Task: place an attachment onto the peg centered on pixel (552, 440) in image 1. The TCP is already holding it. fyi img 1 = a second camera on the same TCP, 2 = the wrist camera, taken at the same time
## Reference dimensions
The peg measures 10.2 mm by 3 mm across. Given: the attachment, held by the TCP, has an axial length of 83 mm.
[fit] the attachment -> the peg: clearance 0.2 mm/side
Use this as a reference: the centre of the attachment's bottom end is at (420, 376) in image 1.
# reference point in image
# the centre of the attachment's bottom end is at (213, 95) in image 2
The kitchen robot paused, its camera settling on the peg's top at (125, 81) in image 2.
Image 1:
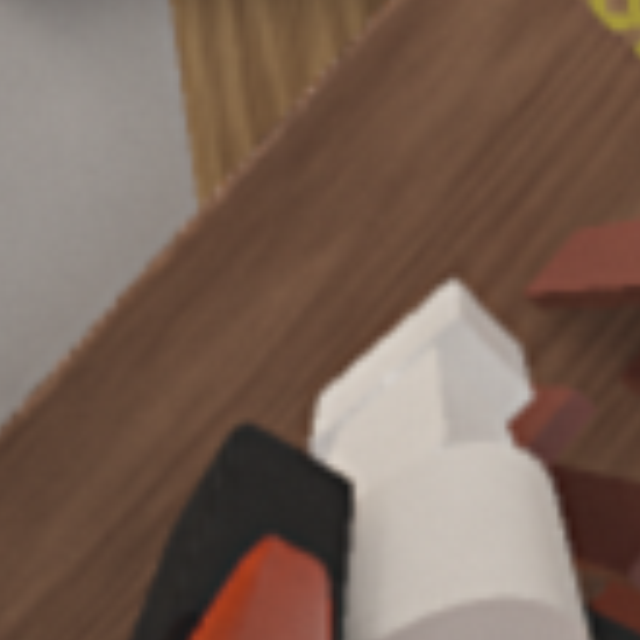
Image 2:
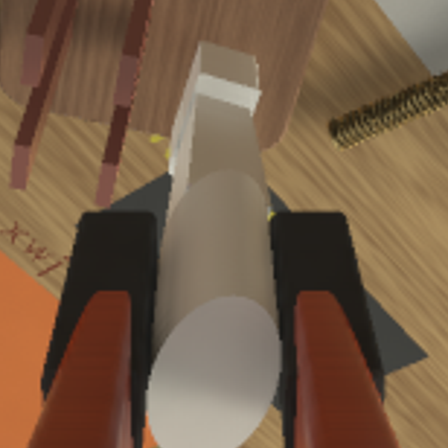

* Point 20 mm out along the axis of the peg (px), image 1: (617, 452)
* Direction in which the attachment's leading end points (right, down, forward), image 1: [0.00, 0.01, 1.00]
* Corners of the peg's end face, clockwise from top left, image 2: (121, 54), (139, 58), (129, 107), (112, 103)
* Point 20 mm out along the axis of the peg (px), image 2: (108, 157)
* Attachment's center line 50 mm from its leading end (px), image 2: (213, 233)
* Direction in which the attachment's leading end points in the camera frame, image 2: [0.00, -0.45, 0.89]
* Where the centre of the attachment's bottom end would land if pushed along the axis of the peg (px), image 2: (215, 78)
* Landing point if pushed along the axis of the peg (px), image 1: (409, 375)

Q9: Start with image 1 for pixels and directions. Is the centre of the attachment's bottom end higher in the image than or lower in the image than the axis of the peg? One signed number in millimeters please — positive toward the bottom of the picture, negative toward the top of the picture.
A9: -6

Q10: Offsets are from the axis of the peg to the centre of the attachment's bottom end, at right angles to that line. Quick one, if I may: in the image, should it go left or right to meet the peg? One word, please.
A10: right

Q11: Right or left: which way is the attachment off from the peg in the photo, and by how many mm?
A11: Left, 14 mm

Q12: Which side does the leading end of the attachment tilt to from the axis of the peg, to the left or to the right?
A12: Right

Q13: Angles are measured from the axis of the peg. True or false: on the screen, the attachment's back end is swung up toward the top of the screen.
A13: False

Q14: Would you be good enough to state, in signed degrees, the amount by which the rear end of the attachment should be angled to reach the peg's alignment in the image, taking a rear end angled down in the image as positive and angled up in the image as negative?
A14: -12°

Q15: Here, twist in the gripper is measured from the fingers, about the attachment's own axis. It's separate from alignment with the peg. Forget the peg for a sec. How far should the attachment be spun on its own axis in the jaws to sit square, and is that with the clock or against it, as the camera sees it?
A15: 17 degrees against the clock

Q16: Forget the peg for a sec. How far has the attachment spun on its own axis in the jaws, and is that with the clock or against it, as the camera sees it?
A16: 17 degrees with the clock

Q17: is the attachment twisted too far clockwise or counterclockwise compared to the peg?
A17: clockwise

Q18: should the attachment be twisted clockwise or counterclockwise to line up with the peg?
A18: counterclockwise

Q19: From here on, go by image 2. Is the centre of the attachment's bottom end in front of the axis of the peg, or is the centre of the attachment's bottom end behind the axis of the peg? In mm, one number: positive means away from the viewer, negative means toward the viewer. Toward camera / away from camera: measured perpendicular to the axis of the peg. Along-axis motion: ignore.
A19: -4

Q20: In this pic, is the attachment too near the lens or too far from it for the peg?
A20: Too near
